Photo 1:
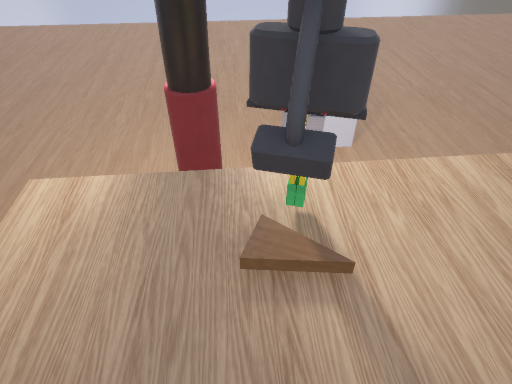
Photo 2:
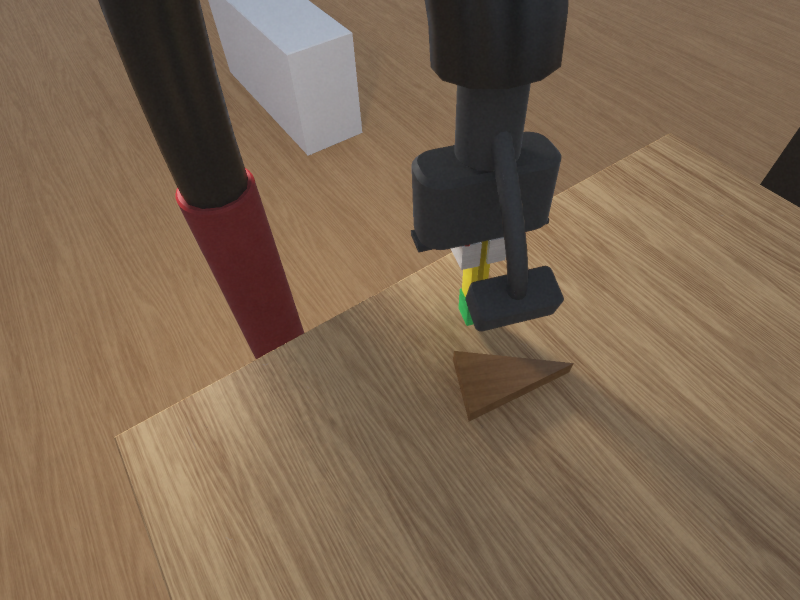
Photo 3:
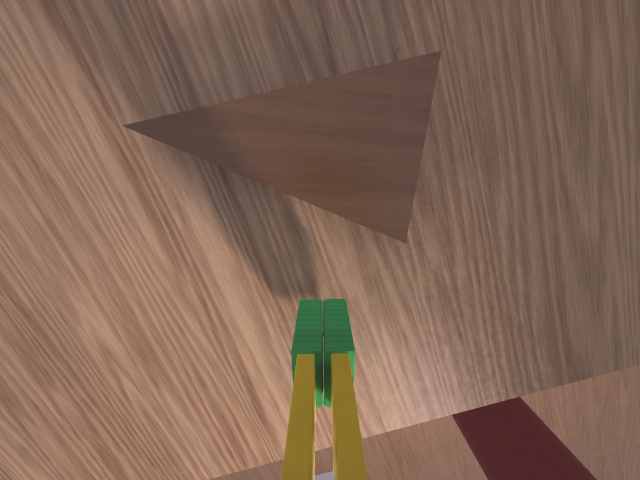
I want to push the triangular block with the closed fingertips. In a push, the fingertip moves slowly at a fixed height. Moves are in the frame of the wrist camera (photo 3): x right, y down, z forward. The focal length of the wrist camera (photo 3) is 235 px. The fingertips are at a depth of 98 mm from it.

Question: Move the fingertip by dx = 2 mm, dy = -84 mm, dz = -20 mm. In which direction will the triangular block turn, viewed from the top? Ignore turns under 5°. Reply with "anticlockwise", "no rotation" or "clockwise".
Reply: anticlockwise
